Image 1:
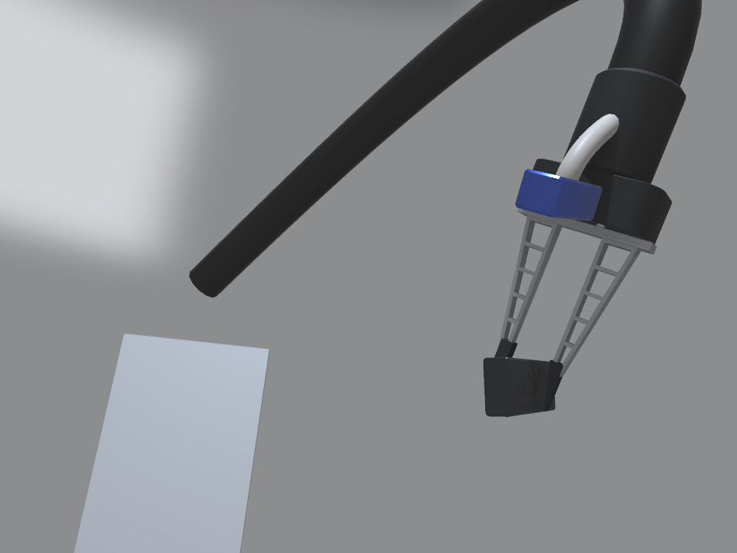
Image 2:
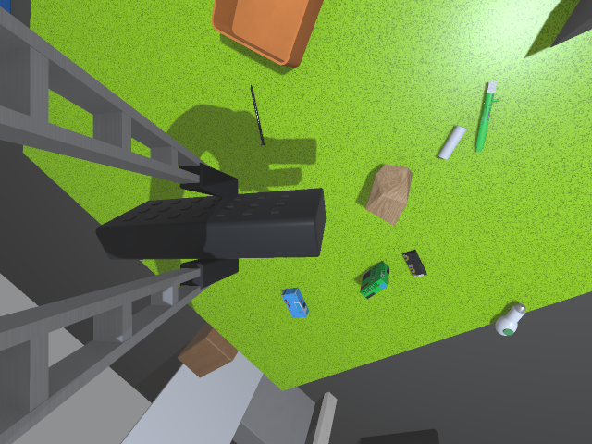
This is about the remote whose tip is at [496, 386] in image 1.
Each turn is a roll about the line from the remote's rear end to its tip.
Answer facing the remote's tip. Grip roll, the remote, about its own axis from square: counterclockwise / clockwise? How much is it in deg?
Counterclockwise, 26°
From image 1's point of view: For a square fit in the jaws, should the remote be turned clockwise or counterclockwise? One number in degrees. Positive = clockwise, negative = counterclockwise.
26
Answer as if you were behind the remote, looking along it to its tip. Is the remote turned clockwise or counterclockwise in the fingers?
Clockwise
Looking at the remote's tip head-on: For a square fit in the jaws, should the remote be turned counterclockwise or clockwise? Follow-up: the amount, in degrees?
Clockwise, 26°
